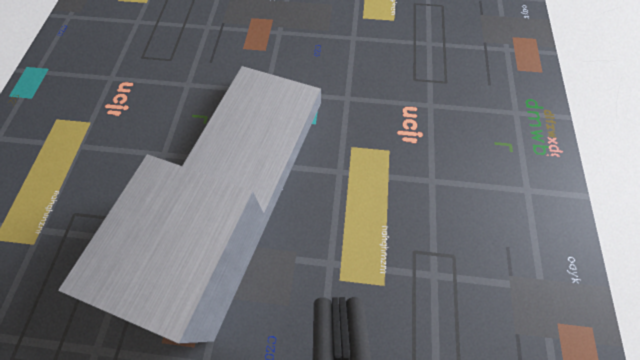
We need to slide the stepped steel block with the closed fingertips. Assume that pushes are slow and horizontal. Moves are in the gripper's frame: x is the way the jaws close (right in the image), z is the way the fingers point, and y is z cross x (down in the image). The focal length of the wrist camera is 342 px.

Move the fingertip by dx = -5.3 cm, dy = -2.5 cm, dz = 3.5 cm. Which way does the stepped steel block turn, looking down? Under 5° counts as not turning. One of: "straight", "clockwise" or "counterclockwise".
straight

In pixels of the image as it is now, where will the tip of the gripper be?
(215, 212)

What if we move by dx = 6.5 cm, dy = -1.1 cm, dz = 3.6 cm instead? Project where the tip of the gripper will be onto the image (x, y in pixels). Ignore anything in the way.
(476, 234)

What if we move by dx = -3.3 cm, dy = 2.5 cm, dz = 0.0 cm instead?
(259, 357)

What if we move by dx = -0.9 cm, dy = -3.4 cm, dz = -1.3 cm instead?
(311, 281)

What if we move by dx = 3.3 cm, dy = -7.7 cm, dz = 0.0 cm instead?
(465, 127)

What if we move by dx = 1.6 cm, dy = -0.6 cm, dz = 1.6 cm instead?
(374, 275)

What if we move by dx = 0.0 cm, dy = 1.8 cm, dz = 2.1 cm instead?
(336, 306)
